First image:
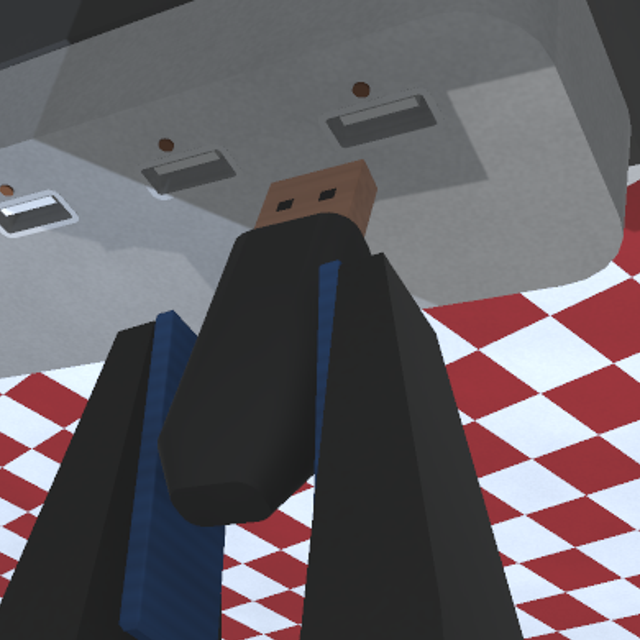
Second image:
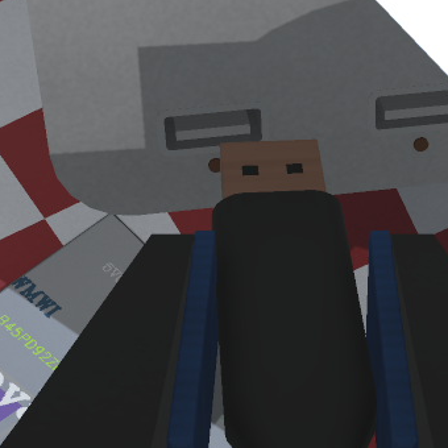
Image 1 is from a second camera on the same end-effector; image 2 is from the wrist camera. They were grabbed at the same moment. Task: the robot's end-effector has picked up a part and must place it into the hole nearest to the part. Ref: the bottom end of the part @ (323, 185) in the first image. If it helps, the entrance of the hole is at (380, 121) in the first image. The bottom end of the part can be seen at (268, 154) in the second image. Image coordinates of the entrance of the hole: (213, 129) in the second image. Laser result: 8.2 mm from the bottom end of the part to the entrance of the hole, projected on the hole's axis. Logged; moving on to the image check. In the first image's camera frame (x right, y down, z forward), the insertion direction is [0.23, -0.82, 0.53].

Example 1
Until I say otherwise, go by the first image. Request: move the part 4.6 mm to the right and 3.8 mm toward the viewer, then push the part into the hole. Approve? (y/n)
No. Tilt the part's rear end 9° away from the viewer, pivoting on its leading end. Then make that move, and push it straight in.
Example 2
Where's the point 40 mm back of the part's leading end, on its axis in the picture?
(240, 440)
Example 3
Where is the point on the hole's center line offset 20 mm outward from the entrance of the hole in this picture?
(350, 251)
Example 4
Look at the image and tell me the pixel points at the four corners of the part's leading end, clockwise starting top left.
(270, 182), (364, 157), (378, 188), (285, 211)
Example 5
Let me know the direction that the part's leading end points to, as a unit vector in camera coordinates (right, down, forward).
[0.25, -0.71, 0.65]
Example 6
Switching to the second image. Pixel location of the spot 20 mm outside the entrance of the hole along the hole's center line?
(231, 213)
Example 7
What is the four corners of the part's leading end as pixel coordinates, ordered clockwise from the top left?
(219, 141), (317, 137), (316, 166), (220, 170)
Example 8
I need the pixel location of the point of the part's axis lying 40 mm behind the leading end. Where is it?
(300, 407)
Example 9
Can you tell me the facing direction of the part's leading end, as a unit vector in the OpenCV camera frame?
[-0.09, -0.66, 0.75]
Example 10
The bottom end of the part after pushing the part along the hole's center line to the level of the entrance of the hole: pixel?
(259, 122)
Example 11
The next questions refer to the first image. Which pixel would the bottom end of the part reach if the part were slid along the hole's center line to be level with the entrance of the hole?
(336, 136)
